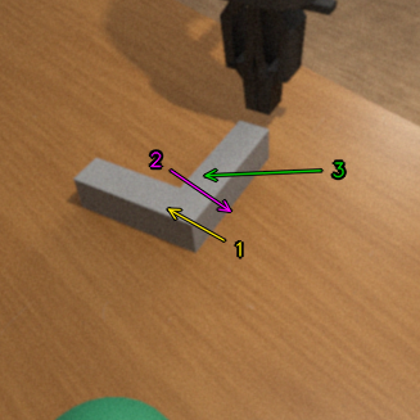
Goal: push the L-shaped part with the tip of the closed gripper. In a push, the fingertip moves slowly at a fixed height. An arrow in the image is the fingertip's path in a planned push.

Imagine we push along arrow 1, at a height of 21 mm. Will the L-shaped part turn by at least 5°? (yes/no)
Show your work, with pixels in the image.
The push goes from (224, 240) to (169, 209).
In the image, it goes mostly left.
The center of mass is at (184, 188). Projected to the push's height, it's at (182, 179).
The push's line passes below the center of mass.
Pushing left, below the center of mass, turns it clockwise.
Answer: yes
